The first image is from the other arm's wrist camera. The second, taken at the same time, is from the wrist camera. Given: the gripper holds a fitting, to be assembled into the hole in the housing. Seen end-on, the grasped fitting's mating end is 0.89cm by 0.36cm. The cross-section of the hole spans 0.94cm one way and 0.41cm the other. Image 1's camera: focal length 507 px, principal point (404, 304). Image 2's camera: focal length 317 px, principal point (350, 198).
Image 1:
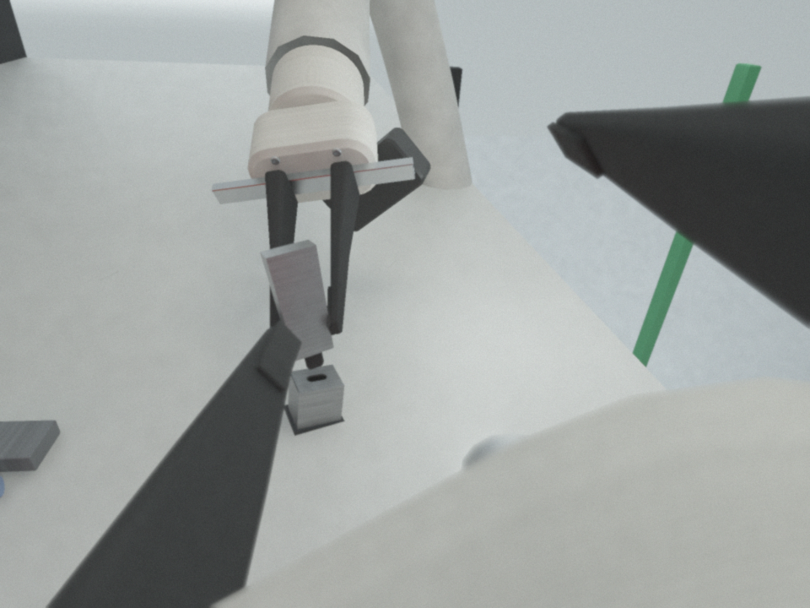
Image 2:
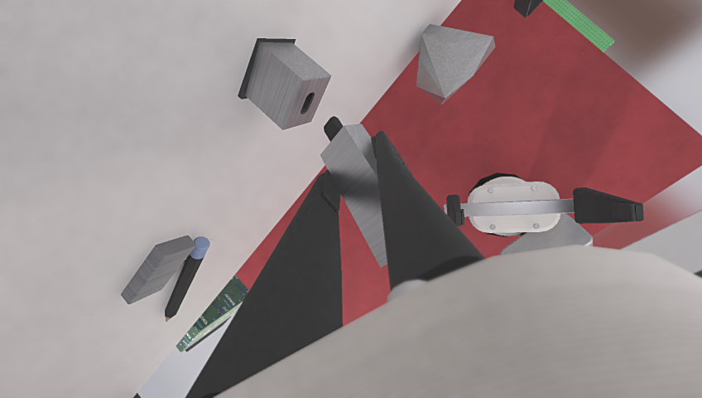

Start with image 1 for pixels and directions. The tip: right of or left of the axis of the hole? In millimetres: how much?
0.8 mm left

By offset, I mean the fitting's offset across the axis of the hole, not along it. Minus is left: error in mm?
-0.8 mm

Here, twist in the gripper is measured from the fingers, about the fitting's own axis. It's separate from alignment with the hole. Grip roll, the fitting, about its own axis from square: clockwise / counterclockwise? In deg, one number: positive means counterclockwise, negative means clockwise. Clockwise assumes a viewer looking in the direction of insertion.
28

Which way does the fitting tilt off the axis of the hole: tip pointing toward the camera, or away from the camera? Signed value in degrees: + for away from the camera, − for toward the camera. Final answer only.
-7

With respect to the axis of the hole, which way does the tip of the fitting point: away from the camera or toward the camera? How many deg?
7 degrees toward

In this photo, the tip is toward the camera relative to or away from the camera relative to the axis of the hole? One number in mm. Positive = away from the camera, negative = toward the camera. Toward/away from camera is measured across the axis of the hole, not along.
-4.3

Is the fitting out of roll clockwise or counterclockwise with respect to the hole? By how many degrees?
1 degree counterclockwise

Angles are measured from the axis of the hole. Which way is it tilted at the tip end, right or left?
right

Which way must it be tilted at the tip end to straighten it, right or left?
left
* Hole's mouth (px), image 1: (316, 377)
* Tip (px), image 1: (315, 366)
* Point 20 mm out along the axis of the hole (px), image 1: (318, 344)
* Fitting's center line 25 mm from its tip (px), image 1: (304, 320)
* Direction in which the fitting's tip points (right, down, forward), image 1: [0.13, 0.90, 0.41]
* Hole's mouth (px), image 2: (307, 103)
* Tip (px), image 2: (329, 122)
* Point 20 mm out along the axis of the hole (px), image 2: (343, 134)
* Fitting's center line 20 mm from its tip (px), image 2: (354, 162)
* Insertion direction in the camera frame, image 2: [-0.72, -0.67, 0.19]
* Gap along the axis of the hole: 10.4 mm
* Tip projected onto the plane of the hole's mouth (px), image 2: (311, 106)
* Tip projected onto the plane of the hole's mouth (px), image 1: (314, 383)

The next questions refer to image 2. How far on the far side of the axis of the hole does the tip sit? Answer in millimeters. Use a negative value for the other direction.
4.4

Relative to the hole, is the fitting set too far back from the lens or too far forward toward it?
Too far back from the lens, 4.4 mm.
